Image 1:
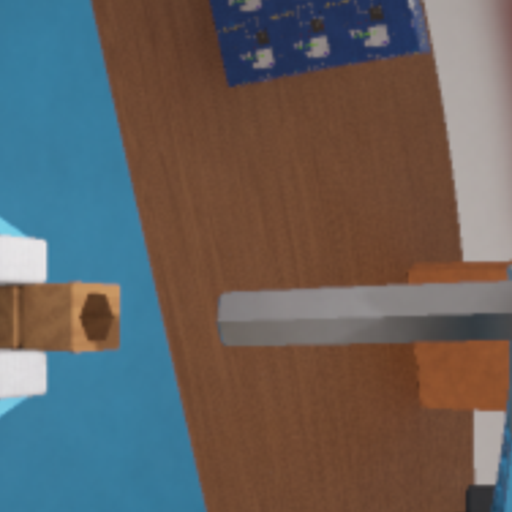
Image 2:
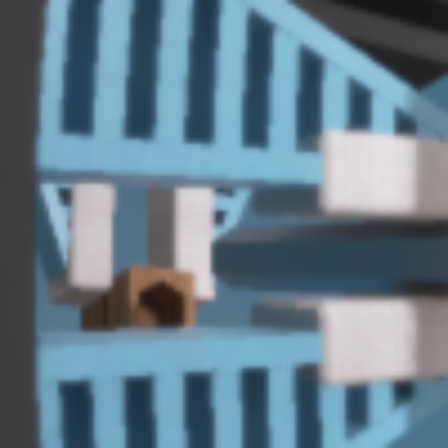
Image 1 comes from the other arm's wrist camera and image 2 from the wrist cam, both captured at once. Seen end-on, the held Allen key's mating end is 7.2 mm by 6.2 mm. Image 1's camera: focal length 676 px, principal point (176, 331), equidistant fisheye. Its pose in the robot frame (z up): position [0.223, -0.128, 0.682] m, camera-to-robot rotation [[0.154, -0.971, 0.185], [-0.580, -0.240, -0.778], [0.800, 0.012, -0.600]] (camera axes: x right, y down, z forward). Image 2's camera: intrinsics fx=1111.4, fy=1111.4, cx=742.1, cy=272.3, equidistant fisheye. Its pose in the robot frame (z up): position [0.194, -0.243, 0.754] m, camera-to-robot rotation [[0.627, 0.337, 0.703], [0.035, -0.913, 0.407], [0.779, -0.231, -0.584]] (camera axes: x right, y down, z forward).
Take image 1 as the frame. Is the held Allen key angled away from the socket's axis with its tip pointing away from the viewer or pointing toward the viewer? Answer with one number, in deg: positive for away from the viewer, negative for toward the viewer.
-10
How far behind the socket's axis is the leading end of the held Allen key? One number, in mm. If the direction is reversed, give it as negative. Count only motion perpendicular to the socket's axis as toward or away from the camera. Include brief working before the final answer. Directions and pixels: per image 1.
Image 1: tip at (224, 318), socket at (97, 317)
Image 2: tip at (231, 258), socket at (162, 308)
Let g be the gap along the axis, d the offset away from image 1's camera, and s the offset downward in image 1
s ≈ 0.1 mm
In image 1 it looks 15.3 mm out along the axis: 0.77 g + 0.64 d = 15.3
In image 2 it looks -2.7 mm across the axis (down is positive): 0.92 d - 0.38 s = -2.7
Solving: g = 22.3 mm, d = -2.9 mm
So: -2.9
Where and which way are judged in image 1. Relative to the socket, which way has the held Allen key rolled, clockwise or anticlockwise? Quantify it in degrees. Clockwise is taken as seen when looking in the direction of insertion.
6 degrees anticlockwise
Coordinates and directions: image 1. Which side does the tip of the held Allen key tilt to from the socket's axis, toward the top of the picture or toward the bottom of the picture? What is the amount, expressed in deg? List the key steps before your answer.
Tip at (224, 318)
30 mm back along its center line: (479, 310)
If it were straight, that would be at (477, 321)
The difference has a component of 10.8 px toward the top of the picture
At about 9.38 px/mm, that's 10.8 / 9.38 = 1.2 mm
Its back end leans asin(1.2 / 30) = 2° that way, so its tip points toward the bottom of the picture
So: 2 degrees down
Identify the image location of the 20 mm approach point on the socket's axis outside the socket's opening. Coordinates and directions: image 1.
(220, 317)
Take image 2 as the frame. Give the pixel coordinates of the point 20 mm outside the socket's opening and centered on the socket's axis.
(224, 285)
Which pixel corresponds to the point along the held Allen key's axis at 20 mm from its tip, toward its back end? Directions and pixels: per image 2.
(319, 258)
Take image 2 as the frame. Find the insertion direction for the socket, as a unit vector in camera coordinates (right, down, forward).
[-0.78, 0.16, 0.60]
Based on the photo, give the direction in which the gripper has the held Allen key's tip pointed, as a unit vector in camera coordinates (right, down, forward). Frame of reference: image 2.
[-0.81, -0.01, 0.59]
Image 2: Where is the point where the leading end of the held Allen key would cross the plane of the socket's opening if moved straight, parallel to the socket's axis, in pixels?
(161, 286)
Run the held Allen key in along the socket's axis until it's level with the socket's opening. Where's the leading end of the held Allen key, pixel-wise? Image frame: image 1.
(83, 318)
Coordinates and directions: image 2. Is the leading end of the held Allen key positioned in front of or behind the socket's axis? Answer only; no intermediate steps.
Behind
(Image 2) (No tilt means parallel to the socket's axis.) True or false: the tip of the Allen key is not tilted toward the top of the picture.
False
